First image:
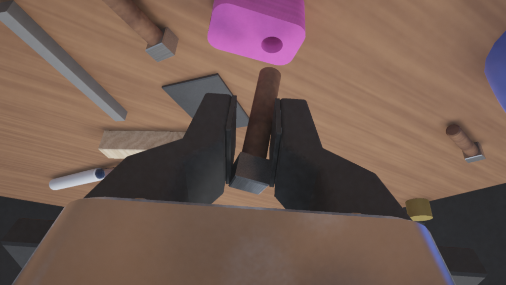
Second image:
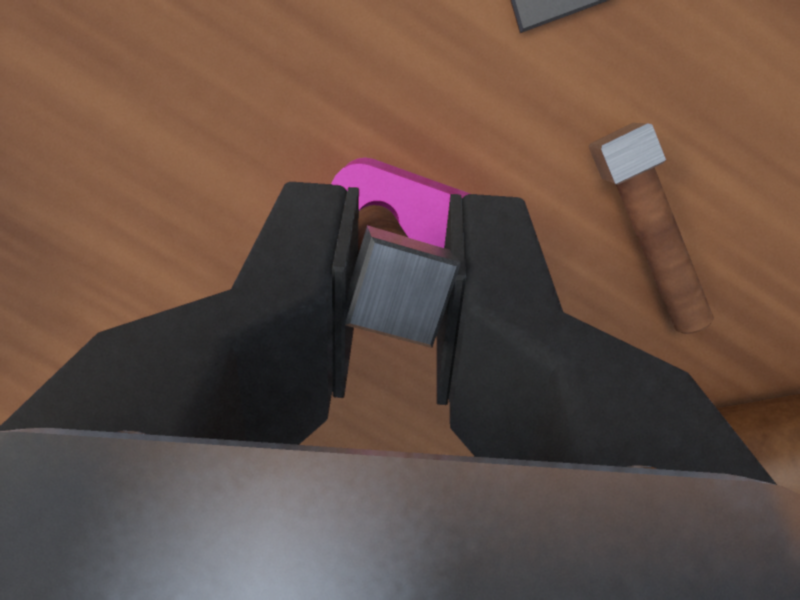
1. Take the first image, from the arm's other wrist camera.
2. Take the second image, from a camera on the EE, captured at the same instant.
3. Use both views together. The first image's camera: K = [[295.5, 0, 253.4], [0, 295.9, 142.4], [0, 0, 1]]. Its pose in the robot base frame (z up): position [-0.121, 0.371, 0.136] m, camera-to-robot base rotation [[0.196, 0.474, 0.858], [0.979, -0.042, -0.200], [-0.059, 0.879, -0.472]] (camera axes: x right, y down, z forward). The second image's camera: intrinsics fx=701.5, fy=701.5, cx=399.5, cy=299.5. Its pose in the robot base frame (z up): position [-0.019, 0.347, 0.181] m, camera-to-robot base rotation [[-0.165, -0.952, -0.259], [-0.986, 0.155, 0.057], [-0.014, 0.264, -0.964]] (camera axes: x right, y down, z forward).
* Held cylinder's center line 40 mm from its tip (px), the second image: (398, 284)
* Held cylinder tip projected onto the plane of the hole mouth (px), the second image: (377, 216)

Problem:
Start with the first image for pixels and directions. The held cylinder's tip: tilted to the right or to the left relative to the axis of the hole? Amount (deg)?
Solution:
Right, 7°

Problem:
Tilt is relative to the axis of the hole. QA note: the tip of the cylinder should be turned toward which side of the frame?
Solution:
Left
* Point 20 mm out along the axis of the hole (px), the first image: (270, 85)
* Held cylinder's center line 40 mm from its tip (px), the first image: (250, 171)
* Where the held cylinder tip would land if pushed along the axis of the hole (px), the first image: (271, 47)
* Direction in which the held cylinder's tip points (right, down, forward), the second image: [-0.11, -0.26, 0.96]
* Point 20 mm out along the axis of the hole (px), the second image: (371, 241)

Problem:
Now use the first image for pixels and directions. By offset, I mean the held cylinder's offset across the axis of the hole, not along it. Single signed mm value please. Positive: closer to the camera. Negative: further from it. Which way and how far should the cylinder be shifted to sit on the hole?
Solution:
1.1

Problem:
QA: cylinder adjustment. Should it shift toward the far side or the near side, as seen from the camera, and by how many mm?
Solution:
Near side, 1.1 mm
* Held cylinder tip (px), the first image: (270, 73)
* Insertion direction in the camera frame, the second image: [0.01, -0.26, 0.96]
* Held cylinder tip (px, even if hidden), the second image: (374, 228)
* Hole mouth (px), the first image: (271, 45)
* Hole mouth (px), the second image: (377, 222)

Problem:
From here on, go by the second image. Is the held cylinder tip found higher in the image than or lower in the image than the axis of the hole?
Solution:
Higher
